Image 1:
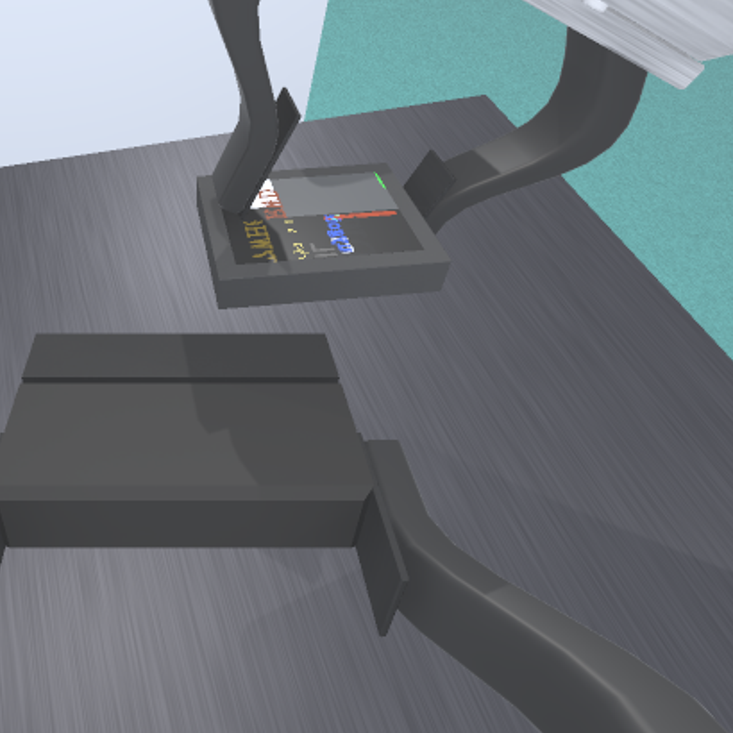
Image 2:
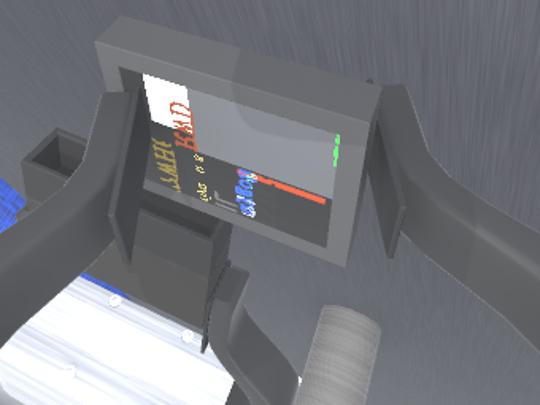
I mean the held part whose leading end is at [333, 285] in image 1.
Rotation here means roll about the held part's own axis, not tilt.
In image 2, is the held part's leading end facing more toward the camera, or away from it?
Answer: away

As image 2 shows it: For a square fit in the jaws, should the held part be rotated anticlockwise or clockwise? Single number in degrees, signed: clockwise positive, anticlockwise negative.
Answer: -25
